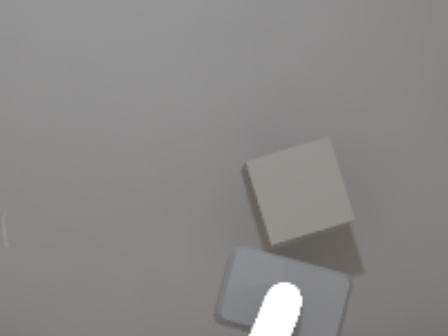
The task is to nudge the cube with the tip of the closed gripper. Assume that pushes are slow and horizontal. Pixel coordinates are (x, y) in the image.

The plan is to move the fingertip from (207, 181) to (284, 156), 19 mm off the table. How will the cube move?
It slides, and turns clockwise by about 20° (seen from above).
